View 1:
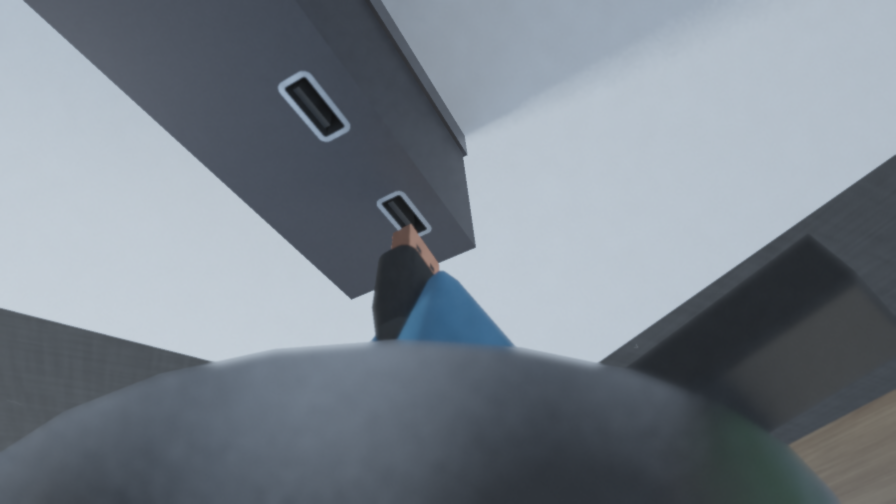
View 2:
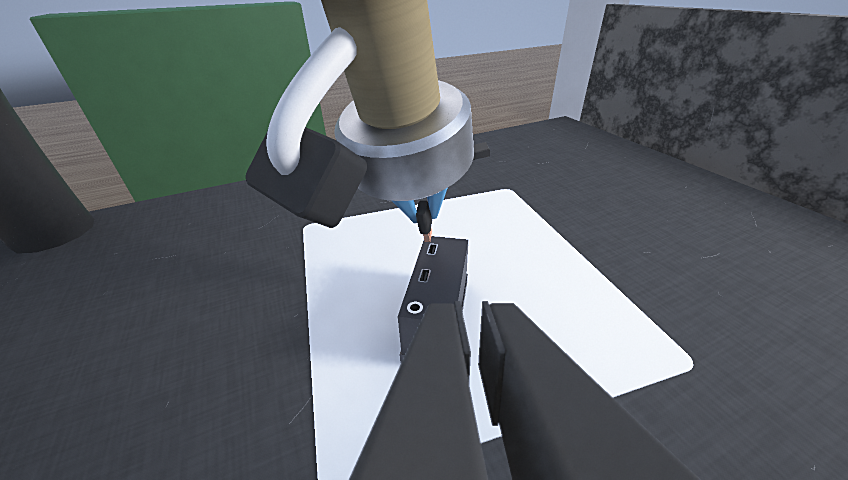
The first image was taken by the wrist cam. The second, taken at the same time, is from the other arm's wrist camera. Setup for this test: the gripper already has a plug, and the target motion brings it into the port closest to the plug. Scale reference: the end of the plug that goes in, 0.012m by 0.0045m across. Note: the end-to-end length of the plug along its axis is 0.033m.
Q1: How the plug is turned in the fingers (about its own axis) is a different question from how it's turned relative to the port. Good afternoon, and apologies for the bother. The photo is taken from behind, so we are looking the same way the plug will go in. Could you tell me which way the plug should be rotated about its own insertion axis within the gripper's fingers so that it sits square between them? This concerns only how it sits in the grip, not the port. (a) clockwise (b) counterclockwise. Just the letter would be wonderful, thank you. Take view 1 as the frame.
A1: b
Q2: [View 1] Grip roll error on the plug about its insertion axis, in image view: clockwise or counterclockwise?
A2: clockwise
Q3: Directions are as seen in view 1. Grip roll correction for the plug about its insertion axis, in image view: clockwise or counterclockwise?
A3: counterclockwise
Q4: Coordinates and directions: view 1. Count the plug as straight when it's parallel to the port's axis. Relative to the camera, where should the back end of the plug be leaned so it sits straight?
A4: Away from the camera
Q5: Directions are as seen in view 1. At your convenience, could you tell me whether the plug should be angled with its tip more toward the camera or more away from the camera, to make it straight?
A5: Toward
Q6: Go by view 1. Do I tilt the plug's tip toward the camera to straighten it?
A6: Yes.
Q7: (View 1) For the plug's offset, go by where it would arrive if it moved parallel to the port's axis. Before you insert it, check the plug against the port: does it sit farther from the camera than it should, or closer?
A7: Closer
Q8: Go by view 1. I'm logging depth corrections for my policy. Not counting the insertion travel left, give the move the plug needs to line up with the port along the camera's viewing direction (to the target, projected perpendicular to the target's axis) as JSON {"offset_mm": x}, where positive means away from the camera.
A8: {"offset_mm": 2}
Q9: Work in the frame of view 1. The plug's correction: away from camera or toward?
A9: Away from the camera.
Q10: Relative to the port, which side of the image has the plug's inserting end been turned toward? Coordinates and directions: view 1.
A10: Right
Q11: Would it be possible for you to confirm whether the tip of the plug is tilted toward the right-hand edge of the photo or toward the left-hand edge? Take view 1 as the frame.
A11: It is tilted toward the right-hand edge.
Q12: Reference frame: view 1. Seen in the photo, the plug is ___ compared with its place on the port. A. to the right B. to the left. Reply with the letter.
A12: A
